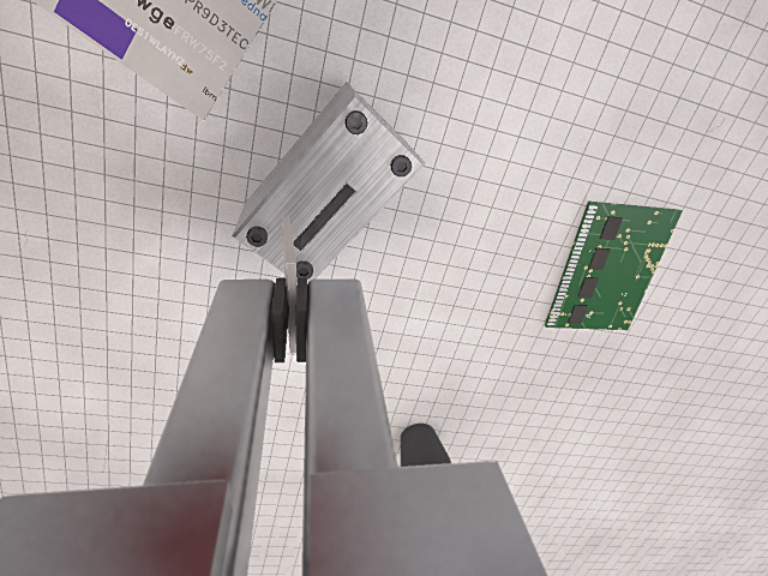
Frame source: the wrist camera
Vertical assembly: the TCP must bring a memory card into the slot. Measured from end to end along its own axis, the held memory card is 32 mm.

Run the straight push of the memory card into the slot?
Not yet. Swing the memory card's tail end 5 degrees left, pivoting on its leading end. Turn it 40 degrees clockwise, as seen from its tail end. Shift the memory card 10 mm right and 9 mm to the near side. Then guide it straight in.
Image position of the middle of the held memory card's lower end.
x=287, y=256
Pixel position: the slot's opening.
x=323, y=218
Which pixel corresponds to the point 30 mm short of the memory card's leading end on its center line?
x=292, y=306
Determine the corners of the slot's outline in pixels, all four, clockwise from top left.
x=346, y=183, x=355, y=191, x=300, y=251, x=291, y=244
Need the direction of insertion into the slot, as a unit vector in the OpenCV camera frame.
[-0.14, -0.48, 0.87]
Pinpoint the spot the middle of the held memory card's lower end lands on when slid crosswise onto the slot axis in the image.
x=323, y=229
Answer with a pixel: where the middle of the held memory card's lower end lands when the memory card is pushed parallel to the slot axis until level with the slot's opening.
x=288, y=245
